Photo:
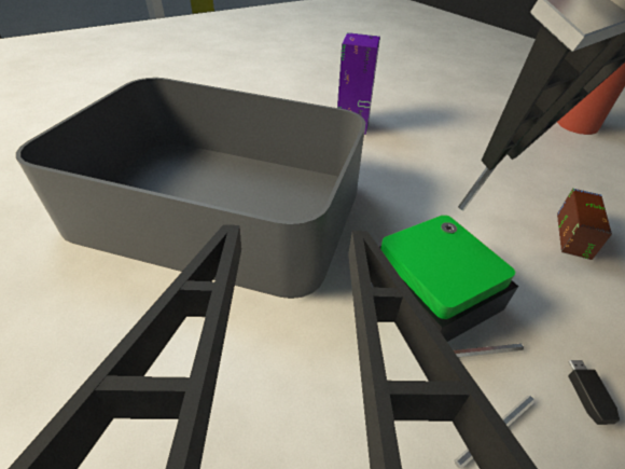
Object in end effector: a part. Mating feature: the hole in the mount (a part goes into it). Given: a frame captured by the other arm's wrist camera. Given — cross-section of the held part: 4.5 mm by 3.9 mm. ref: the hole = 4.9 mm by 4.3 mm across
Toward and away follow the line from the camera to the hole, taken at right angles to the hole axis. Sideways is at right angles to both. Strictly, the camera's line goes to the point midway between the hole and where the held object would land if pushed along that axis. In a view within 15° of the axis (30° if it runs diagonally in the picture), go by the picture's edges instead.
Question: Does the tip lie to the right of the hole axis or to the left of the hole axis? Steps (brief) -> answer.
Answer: Tip at (460, 209), hole at (449, 227)
Gap along the axis ≈ 16.7 mm
Pushed straight in, it lands at (452, 229)
Its miss has a component of 4.3 px to the right
Scale that way ≈ 1.62 px/mm
Offset = 4.3 / 1.62 = 2.7 mm
So: Right
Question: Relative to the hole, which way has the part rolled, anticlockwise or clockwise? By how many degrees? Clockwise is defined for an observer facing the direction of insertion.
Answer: Hard to tell from this view: somewhere between 11 degrees clockwise and 48 degrees anticlockwise. A closer look or another angle would help.
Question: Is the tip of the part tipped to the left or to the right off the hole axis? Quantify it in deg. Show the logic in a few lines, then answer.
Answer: Tip at (460, 209)
20 mm back along its center line: (481, 180)
If it were straight, that would be at (471, 181)
The difference has a component of 9.4 px to the right
At about 1.8 px/mm, that's 9.4 / 1.8 = 5.2 mm
Its upper end leans asin(5.2 / 20) = 15° that way, so its tip points to the left
So: 15 degrees left
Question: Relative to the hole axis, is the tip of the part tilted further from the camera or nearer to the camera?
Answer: Nearer
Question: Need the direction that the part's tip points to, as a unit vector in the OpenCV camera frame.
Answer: [-0.44, 0.77, 0.46]
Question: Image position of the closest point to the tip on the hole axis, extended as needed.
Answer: (456, 206)
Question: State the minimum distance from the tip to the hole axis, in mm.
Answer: 2.8
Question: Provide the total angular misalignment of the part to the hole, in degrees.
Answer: 27
